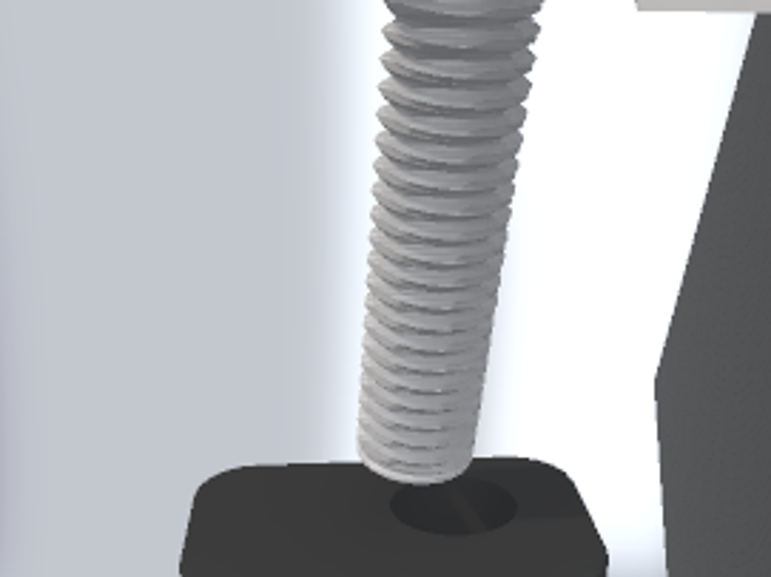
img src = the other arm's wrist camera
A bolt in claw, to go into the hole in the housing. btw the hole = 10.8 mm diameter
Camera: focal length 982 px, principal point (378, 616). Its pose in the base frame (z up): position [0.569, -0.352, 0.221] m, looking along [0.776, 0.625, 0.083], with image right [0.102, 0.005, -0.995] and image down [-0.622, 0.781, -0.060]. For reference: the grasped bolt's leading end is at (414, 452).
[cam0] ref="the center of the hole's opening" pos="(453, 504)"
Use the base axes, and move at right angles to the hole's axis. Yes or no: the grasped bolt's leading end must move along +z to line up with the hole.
No

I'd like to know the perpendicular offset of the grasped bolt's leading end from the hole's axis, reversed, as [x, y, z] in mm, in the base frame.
[-0.3, -0.1, -3.4]

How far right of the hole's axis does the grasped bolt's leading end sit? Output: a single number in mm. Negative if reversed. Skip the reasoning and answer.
-3.4

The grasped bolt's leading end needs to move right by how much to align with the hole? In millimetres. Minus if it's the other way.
3.4

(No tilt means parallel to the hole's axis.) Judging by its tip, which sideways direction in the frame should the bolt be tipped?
Right

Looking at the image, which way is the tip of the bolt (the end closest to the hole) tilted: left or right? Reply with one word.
left

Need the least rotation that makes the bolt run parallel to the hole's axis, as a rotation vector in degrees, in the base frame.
[-5, 0, 8]

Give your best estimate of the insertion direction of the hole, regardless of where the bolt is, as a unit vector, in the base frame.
[-0.08, 1.00, -0.01]

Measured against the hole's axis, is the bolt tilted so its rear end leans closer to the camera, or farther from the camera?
Closer

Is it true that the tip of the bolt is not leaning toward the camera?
Yes

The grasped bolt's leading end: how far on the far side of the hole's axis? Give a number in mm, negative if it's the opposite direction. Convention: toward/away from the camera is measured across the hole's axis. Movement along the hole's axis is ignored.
0.4

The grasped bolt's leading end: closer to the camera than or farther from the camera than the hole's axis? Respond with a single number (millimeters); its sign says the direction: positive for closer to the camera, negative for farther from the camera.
-0.4
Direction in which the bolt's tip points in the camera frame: [-0.07, 0.74, 0.67]
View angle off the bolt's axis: 57°
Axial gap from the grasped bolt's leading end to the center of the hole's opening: 4.5 mm
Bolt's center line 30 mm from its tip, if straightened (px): (418, 32)
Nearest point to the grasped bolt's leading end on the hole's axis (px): (455, 455)
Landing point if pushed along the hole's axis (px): (413, 501)
